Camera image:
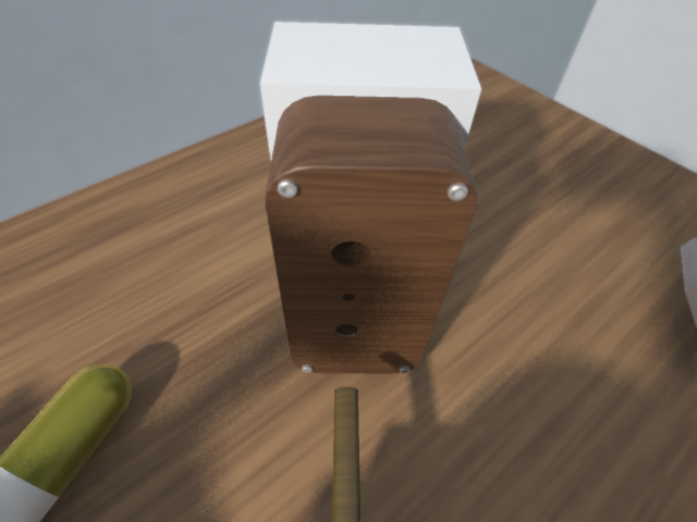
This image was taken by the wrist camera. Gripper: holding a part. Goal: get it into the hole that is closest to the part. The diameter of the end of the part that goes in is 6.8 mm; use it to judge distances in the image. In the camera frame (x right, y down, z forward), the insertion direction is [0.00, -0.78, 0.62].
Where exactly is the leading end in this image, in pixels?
(346,391)
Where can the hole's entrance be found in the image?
(346,330)
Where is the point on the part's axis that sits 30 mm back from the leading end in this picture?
(346,511)
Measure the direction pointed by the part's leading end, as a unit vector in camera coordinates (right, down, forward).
[0.00, -0.78, 0.63]
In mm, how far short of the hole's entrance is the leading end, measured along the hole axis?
21 mm
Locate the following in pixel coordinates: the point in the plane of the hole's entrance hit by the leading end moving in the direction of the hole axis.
(346,326)
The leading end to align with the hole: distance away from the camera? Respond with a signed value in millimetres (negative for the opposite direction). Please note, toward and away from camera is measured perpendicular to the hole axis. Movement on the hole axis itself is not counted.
2
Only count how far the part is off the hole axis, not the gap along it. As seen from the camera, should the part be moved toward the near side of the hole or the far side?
far
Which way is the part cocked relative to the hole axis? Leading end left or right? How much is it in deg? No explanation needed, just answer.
0 degrees
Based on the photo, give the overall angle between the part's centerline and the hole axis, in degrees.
0 degrees
